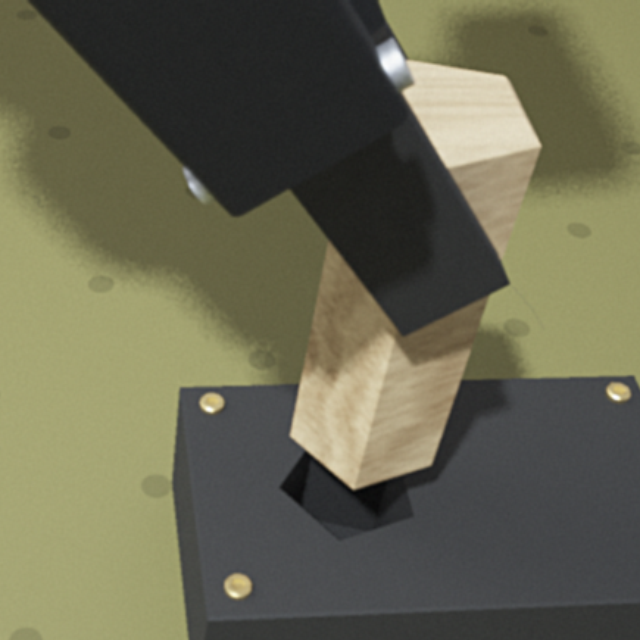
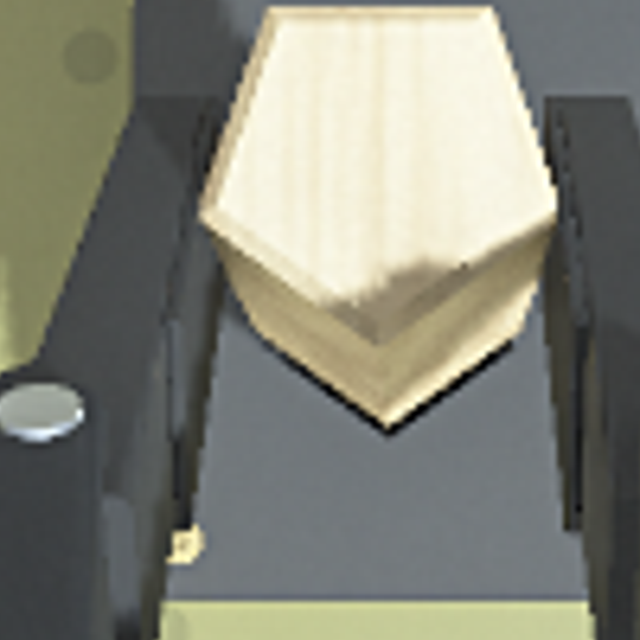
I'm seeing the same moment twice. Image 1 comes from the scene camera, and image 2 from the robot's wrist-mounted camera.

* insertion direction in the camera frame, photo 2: [0.00, 0.25, 0.97]
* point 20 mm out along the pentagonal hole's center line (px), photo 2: [387, 278]
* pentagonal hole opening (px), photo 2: [389, 308]
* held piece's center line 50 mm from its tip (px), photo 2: [381, 192]
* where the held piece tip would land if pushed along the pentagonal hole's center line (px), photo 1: [349, 485]
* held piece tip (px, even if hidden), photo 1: [361, 438]
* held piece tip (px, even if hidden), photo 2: [388, 290]
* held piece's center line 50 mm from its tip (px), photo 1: [427, 193]
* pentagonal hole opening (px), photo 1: [349, 485]
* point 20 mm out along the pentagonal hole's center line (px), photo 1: [369, 408]
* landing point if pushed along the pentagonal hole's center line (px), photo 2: [389, 308]
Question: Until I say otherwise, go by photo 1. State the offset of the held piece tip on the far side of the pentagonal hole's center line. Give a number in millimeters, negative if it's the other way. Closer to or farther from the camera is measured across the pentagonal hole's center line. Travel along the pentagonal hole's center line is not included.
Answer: 0.0
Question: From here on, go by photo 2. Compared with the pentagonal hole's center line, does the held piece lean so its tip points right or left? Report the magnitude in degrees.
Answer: right, 0.1°
